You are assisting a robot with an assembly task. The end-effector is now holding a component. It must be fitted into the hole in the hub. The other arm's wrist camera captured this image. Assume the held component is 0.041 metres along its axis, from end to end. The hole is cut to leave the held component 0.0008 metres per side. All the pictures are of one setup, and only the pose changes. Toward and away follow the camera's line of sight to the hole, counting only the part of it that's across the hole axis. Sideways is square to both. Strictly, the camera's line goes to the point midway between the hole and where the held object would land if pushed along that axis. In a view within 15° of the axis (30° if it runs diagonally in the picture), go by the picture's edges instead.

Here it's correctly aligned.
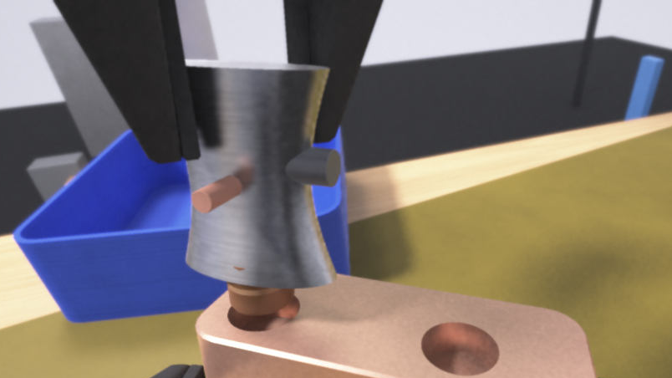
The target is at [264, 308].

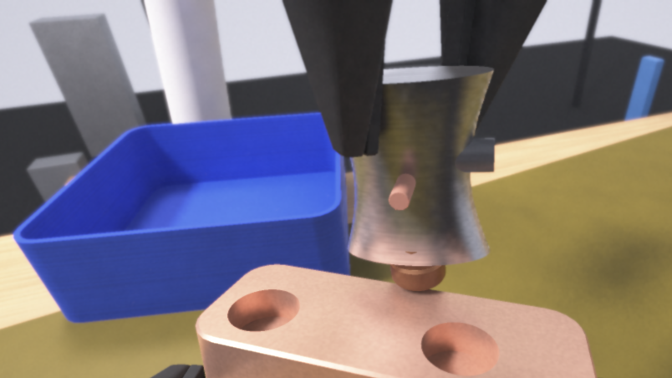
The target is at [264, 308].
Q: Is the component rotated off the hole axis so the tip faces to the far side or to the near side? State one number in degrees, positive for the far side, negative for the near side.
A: 5
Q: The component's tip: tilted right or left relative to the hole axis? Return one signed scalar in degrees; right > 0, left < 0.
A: 7
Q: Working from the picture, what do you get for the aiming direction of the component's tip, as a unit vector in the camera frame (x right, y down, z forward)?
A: [0.09, 0.87, 0.49]

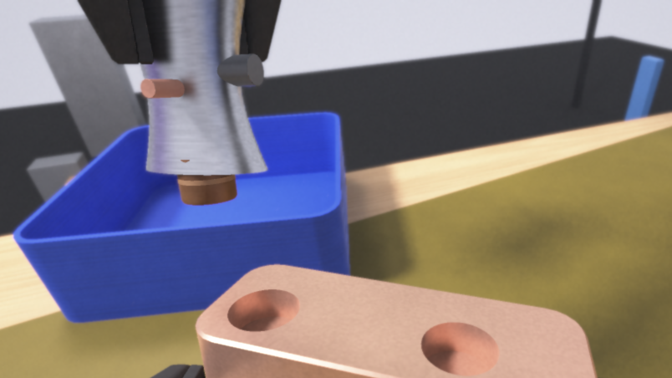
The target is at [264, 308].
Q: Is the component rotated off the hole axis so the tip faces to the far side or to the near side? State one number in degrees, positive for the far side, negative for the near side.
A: -7
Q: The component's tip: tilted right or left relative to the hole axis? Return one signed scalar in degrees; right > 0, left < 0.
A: 0
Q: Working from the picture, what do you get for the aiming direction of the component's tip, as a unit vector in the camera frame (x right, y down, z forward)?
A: [0.02, 0.95, 0.30]

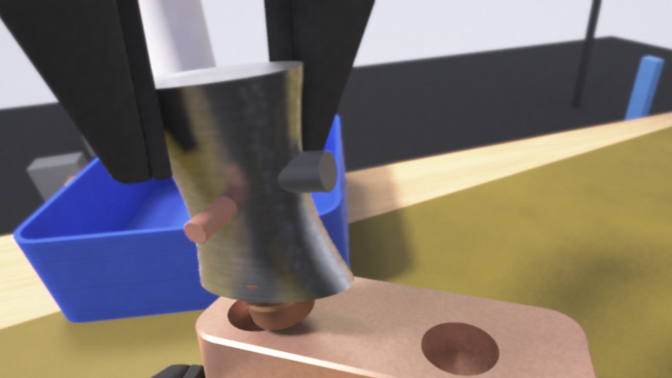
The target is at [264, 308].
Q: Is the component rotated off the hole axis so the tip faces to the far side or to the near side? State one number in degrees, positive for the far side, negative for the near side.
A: 3
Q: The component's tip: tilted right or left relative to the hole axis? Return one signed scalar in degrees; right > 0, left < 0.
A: 11
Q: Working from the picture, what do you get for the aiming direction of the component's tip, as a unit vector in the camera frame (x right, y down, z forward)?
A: [0.14, 0.86, 0.49]

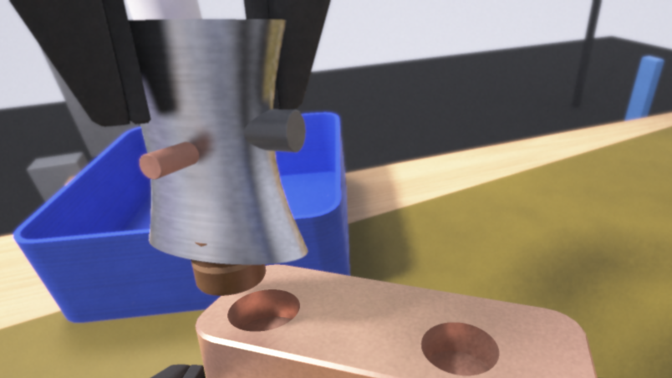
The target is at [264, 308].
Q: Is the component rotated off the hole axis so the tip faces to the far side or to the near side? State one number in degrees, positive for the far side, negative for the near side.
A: -1
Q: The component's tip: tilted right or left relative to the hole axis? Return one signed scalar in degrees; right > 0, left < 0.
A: 1
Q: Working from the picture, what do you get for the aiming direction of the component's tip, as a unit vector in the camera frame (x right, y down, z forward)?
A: [0.00, 0.92, 0.40]

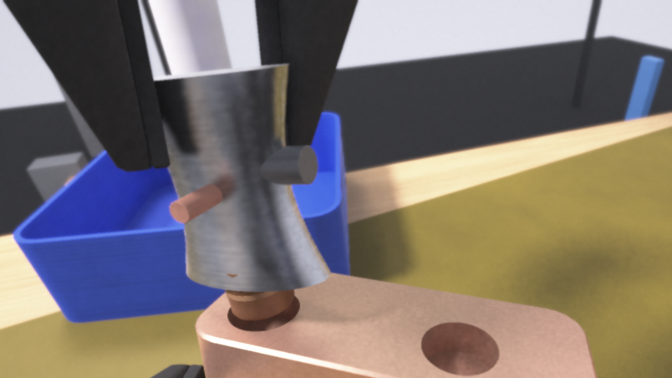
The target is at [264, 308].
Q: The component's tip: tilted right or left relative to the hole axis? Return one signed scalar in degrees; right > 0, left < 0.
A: 7
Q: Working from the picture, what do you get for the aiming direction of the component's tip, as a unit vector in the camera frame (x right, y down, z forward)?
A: [0.11, 0.91, 0.40]

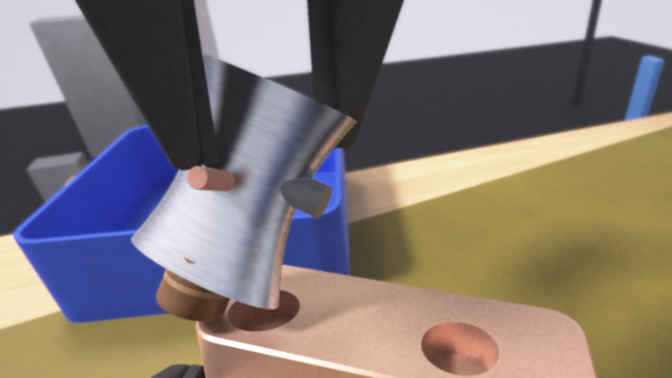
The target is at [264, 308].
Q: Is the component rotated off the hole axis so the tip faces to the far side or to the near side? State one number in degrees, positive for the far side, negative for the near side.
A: -7
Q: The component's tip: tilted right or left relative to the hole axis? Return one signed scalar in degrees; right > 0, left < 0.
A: -28
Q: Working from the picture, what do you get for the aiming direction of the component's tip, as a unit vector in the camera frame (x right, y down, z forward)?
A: [-0.40, 0.91, 0.09]
